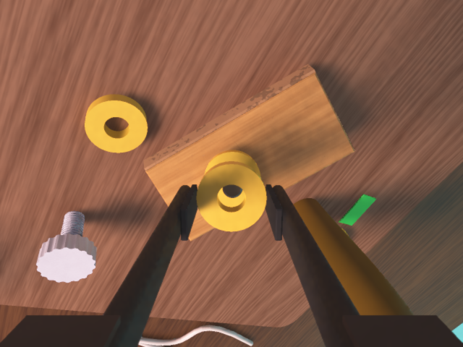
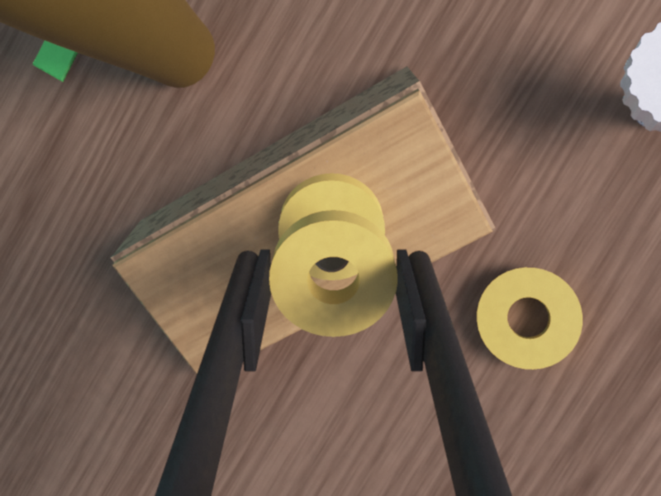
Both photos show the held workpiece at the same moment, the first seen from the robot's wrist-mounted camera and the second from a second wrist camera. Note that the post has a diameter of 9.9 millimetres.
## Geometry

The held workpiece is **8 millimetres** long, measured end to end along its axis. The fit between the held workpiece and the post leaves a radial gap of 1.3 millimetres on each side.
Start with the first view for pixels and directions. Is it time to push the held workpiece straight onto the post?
Yes. It's lined up and straight, so slide it straight on.
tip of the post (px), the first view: (232, 188)
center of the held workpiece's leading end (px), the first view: (231, 193)
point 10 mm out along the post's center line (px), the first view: (232, 194)
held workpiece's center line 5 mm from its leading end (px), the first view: (231, 196)
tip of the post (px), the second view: (331, 256)
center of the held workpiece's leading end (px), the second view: (333, 267)
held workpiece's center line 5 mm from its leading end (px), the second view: (333, 276)
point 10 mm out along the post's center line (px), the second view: (331, 273)
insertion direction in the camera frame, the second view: [0.00, -0.38, 0.93]
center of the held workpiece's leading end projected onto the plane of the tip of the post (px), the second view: (333, 255)
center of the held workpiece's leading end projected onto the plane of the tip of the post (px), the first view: (231, 189)
